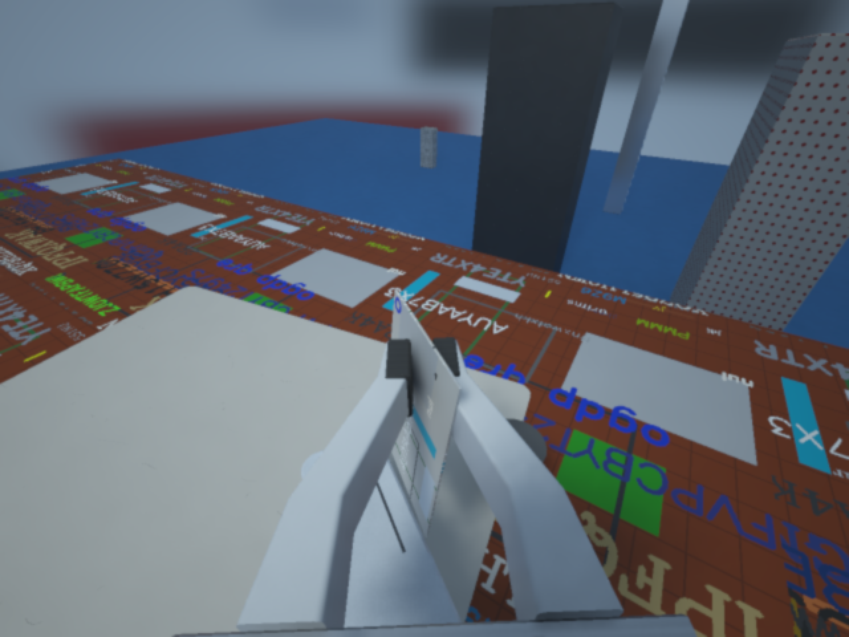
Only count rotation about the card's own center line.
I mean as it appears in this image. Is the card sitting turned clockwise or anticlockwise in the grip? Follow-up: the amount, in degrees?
21.6 degrees anticlockwise

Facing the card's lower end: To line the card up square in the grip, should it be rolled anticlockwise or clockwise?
Anticlockwise

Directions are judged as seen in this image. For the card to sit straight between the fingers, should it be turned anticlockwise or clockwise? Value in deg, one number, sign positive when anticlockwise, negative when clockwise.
-21.6

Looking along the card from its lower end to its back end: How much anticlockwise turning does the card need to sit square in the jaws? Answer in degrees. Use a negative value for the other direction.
21.6
